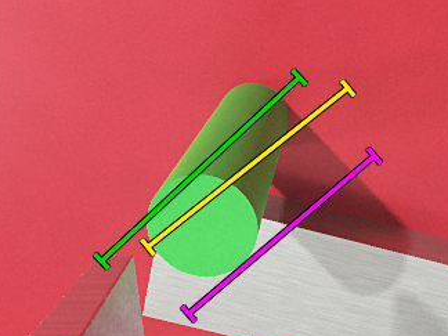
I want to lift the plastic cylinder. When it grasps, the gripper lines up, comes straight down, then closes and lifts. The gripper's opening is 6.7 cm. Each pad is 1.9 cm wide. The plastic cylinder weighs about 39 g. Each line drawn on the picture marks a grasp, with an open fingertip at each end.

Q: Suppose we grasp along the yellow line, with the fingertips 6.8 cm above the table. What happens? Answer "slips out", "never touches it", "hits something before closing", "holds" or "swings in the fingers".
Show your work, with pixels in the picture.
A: Open fingertips: (147, 247) and (347, 88)
Way in: clear.
The fingers overlap it by 2.8 cm from their tips.
Width at the pads: 2.5 cm
Once gripped, the pads press on it head-on.
Weight: about 39 g
Center of mass: (233, 159), 0.1 cm horizontally from the middle of where it's gripped
The pads can hold that.
Answer: holds
